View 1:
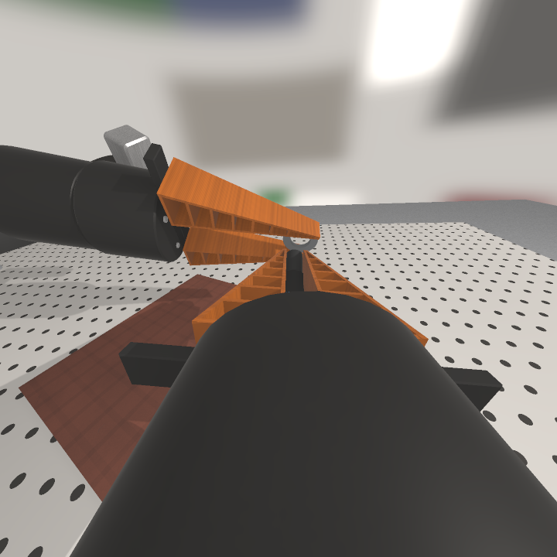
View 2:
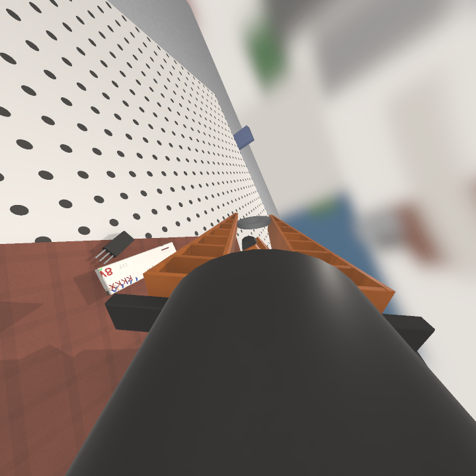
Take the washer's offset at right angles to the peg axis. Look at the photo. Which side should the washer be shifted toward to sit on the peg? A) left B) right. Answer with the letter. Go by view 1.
A
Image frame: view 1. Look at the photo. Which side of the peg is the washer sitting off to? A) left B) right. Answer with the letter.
B
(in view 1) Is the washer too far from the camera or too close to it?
Too close to the camera, by 3.7 mm.
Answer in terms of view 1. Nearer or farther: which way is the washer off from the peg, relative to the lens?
Nearer
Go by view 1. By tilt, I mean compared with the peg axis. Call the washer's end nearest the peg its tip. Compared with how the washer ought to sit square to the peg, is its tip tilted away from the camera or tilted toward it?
Toward it
